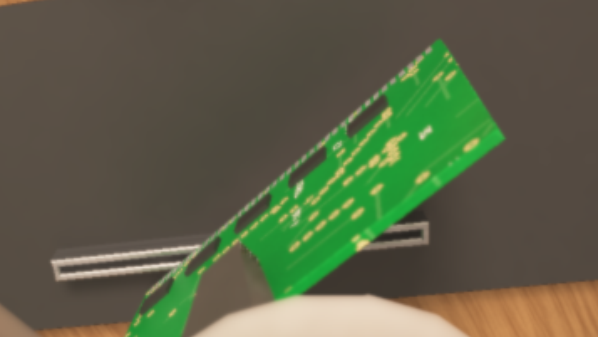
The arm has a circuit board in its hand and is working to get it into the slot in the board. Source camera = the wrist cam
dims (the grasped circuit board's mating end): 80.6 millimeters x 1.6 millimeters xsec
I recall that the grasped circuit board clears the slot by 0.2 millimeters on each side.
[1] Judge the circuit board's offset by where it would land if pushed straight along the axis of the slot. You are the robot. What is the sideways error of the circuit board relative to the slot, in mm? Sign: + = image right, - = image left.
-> +10 mm
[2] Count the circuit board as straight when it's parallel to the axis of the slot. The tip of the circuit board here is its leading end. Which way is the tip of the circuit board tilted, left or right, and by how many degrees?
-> Right, 6 degrees
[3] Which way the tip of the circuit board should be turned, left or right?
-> It should be turned to the left.
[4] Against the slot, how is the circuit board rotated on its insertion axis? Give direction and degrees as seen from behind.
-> Anticlockwise 37°
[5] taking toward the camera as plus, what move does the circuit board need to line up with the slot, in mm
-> -18 mm
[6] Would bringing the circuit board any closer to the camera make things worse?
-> Yes
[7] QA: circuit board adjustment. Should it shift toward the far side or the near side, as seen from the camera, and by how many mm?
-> Far side, 18 mm
